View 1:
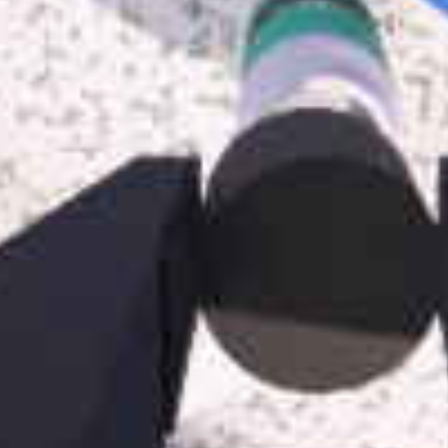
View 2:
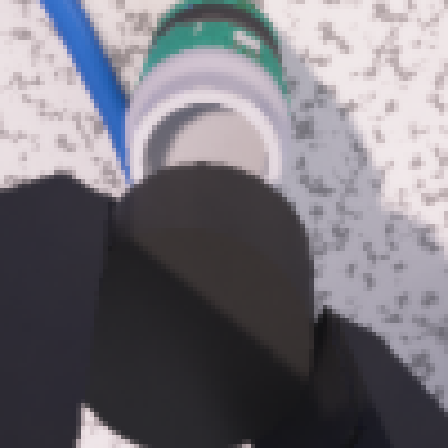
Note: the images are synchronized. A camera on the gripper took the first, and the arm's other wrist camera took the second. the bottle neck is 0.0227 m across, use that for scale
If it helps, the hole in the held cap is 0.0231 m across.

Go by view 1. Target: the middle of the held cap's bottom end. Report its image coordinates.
[310, 211]

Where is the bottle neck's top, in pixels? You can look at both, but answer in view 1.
[321, 150]

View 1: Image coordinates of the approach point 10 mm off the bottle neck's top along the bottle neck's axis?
[323, 171]

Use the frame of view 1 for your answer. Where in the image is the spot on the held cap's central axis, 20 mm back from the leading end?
[321, 269]

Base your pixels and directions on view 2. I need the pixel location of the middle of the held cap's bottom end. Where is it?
[204, 264]

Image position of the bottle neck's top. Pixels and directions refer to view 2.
[205, 163]

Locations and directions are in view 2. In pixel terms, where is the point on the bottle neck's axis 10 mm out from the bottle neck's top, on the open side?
[203, 184]

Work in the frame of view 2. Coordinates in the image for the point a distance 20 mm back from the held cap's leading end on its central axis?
[188, 335]

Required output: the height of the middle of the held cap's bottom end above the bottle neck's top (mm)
32 mm

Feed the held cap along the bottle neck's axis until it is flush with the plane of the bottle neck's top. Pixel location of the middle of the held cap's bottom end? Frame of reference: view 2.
[210, 184]

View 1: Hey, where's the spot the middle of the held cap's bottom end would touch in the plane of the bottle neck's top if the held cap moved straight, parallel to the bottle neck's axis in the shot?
[306, 134]

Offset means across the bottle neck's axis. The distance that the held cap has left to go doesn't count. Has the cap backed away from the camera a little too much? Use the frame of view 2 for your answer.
Yes

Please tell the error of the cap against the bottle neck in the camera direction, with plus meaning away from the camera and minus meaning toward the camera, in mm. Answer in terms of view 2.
+3 mm

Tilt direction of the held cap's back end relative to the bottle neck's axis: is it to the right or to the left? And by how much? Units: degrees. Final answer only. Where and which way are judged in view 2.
Left, 3°

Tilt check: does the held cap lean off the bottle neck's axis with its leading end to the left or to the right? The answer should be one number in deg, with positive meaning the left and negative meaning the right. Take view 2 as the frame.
-3

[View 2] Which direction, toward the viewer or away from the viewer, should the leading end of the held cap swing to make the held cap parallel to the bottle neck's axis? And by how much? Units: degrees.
Away, 1°

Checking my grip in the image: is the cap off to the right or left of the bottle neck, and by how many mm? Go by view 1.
Left, 2 mm

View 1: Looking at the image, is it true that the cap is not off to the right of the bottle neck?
Yes
